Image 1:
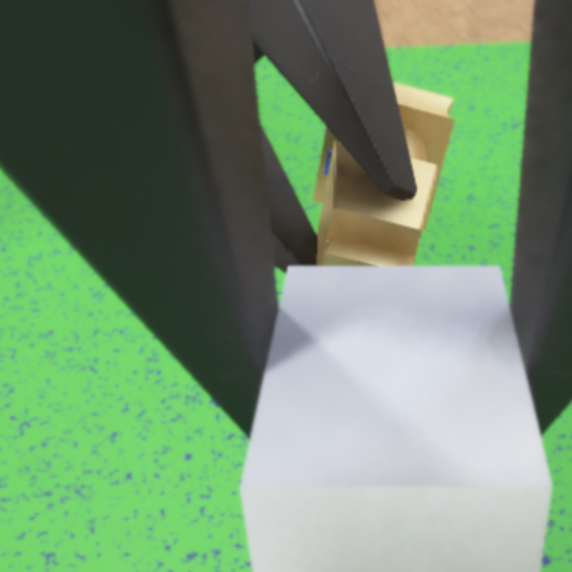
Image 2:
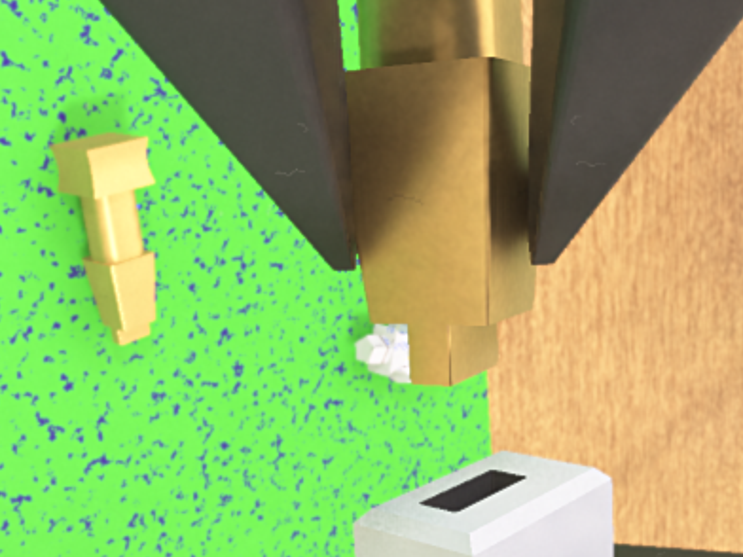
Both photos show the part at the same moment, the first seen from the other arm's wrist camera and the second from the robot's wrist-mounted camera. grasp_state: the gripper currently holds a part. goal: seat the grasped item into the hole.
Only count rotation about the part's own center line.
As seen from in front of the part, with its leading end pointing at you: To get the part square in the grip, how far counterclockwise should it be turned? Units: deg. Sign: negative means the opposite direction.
-25
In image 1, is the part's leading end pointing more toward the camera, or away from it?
toward
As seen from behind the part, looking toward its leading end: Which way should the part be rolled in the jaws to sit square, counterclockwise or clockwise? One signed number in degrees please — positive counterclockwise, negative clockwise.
25
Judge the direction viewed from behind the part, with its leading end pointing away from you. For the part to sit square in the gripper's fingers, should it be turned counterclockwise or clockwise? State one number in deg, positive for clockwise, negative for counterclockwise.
-25
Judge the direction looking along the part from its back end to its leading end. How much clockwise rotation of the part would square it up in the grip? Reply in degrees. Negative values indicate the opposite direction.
-25
